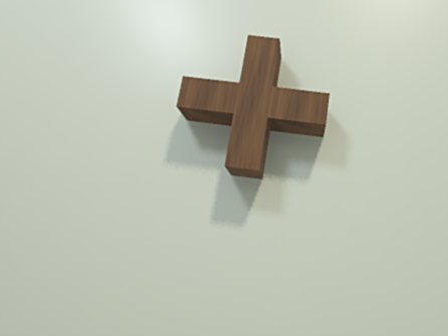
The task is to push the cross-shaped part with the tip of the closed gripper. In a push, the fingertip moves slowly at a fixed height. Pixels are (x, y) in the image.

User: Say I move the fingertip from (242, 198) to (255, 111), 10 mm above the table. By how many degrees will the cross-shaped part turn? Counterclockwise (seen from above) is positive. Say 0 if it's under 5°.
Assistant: 0
